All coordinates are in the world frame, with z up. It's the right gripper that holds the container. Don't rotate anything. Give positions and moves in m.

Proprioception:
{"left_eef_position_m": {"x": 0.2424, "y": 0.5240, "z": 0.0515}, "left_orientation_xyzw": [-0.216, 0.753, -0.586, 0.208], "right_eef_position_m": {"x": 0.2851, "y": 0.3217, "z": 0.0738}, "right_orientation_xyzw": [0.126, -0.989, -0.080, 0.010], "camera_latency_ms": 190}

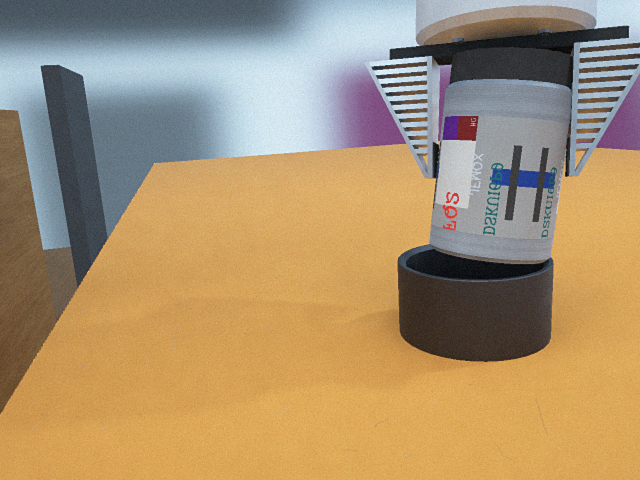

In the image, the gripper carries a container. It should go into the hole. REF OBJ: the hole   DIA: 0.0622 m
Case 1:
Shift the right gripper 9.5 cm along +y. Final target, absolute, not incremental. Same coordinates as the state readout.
{"x": 0.2851, "y": 0.4167, "z": 0.0738}
